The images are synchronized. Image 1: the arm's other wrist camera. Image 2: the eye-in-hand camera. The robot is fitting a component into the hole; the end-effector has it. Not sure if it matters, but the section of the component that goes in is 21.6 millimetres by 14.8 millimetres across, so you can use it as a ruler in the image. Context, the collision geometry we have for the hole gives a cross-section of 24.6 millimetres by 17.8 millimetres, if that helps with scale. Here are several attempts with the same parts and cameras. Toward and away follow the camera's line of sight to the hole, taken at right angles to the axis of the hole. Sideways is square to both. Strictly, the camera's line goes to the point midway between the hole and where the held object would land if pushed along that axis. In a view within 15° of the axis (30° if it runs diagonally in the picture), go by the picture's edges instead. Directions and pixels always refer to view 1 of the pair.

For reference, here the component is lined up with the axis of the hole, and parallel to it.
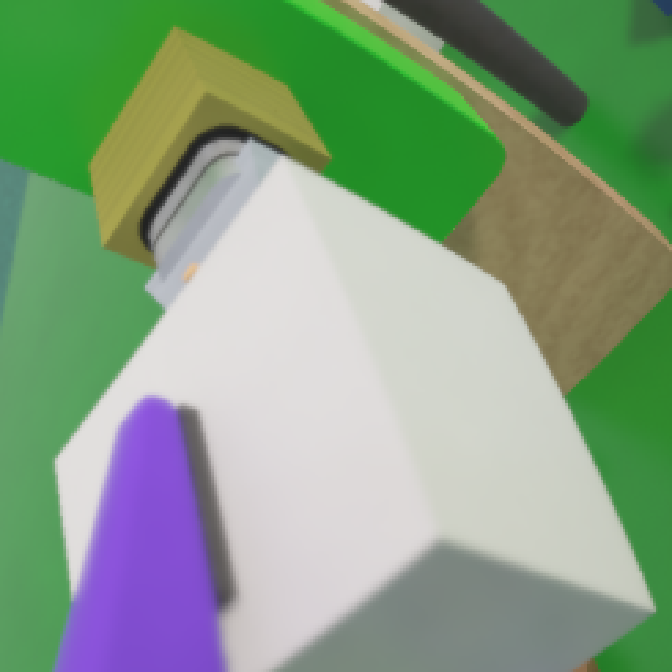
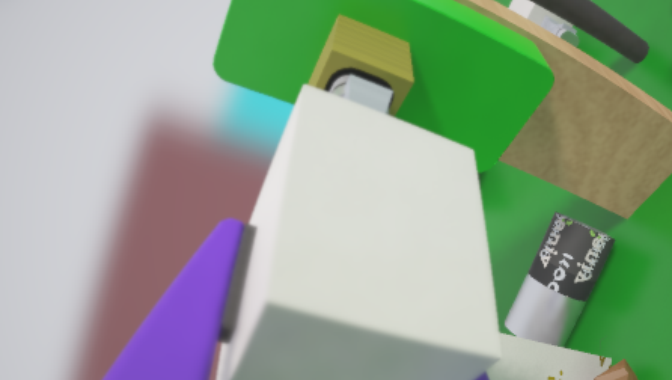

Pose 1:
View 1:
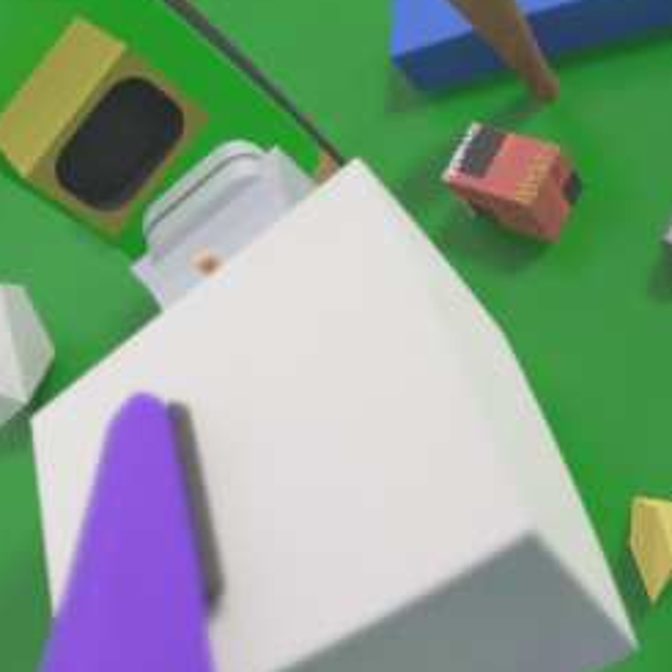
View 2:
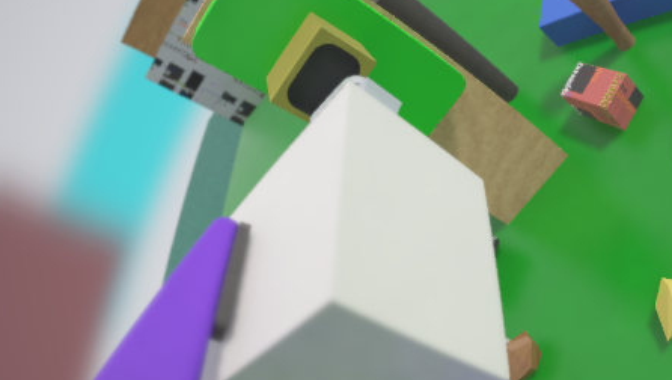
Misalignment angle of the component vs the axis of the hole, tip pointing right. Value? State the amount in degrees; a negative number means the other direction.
15
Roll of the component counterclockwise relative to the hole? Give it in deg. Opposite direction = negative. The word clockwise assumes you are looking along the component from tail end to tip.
-2
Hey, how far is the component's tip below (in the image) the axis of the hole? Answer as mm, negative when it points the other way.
-3
